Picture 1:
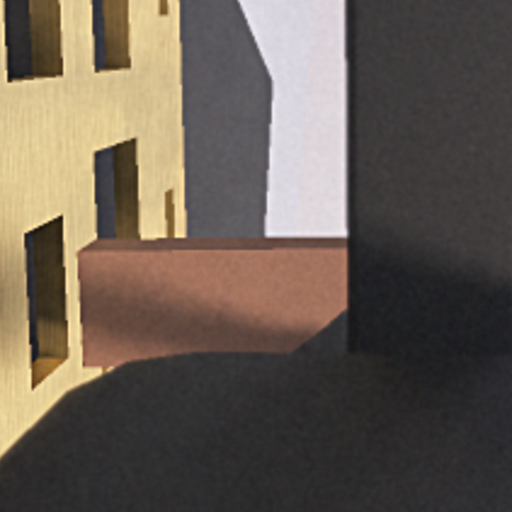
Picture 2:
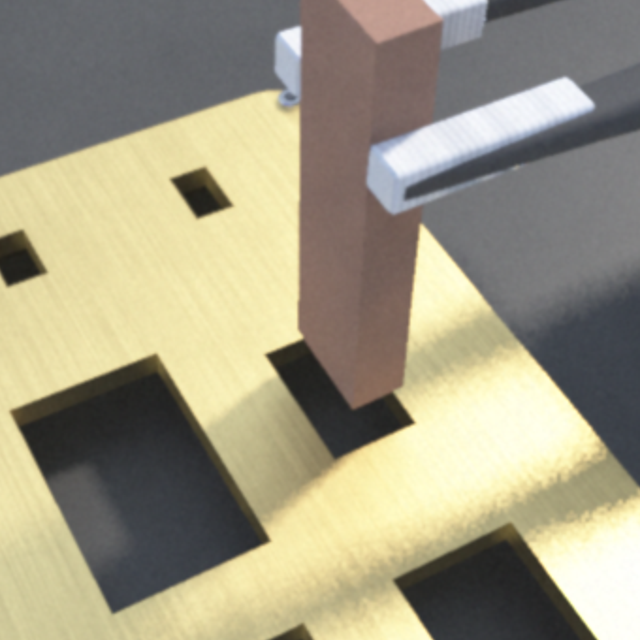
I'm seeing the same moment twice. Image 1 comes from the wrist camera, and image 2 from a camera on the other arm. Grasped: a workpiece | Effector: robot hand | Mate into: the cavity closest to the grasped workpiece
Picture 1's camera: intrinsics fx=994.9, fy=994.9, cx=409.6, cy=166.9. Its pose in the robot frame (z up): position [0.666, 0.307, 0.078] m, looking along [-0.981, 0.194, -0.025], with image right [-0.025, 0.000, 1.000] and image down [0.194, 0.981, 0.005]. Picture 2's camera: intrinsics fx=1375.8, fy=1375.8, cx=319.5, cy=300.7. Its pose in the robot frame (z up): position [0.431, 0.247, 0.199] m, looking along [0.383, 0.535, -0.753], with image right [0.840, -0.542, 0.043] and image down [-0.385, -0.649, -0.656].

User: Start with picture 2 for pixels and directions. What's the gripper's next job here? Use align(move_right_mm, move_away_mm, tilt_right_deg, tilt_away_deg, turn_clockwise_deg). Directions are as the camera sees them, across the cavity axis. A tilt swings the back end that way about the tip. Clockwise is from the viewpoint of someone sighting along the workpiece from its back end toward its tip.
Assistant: align(-1.3, -0.9, 1, 2, 0)
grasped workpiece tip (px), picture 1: (89, 302)
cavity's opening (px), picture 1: (47, 299)
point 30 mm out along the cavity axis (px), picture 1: (235, 300)
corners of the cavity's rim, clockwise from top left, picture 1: (24, 233), (62, 214), (69, 357), (32, 390)
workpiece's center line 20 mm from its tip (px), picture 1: (216, 300)
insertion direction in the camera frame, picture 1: [-1.00, 0.00, 0.02]
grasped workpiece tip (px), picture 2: (349, 358)
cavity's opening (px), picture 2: (338, 388)
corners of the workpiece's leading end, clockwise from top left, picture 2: (297, 329), (346, 309), (403, 386), (352, 409)
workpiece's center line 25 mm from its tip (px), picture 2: (355, 256)
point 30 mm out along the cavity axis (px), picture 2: (349, 267)
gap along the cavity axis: 7.2 mm
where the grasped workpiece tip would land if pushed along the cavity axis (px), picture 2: (347, 384)
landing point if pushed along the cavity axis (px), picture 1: (44, 301)

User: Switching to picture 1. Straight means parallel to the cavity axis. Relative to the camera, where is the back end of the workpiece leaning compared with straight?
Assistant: Away from the camera

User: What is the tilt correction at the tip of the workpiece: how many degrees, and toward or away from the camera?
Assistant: 1.7° away from the camera
